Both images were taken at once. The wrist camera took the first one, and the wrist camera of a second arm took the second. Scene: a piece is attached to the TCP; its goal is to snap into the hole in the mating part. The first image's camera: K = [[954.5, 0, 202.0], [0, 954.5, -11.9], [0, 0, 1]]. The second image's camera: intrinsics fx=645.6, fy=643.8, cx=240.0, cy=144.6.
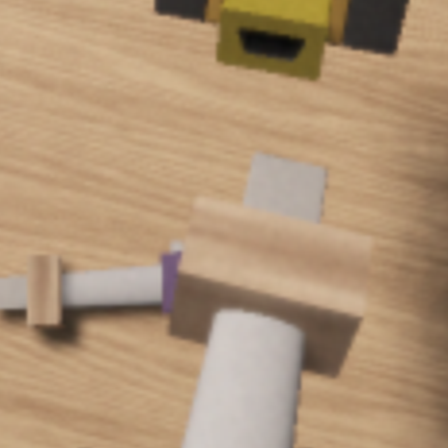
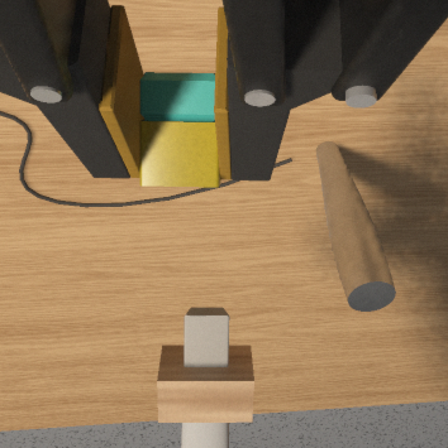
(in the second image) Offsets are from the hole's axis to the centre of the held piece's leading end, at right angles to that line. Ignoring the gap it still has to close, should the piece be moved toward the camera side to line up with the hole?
No
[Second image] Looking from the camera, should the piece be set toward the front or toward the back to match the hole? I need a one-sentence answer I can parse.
It should be set toward the back.
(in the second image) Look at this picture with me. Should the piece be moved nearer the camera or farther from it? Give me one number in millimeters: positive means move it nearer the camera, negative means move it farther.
-2 mm
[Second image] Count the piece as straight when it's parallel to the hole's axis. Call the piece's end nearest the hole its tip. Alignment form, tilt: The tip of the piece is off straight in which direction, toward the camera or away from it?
The tip is off straight by 7° toward the camera.
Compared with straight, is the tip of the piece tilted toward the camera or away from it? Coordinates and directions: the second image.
The tip is tilted 7° toward the camera.
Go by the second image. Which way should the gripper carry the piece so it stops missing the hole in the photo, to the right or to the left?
It should carry it to the left.
